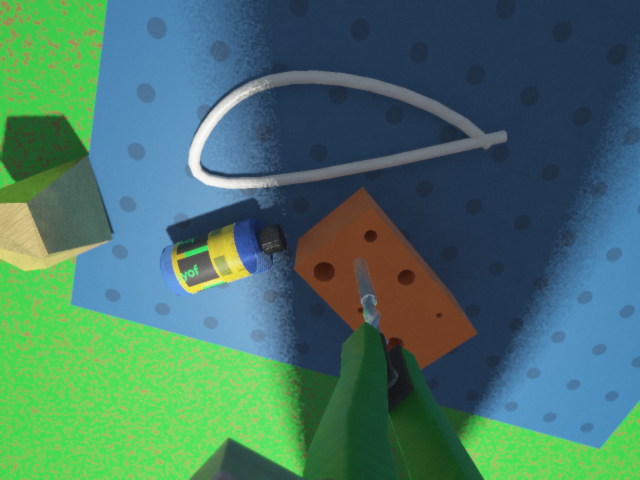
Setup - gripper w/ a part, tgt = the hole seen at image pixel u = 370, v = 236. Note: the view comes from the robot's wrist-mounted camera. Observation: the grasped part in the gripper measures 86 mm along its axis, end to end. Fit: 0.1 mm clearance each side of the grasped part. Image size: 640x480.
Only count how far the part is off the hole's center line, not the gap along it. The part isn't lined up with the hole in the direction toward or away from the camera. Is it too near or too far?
Too far
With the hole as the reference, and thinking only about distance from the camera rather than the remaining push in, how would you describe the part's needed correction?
Closer to the camera
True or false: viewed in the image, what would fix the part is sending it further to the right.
True
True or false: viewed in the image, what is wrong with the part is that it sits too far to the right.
False
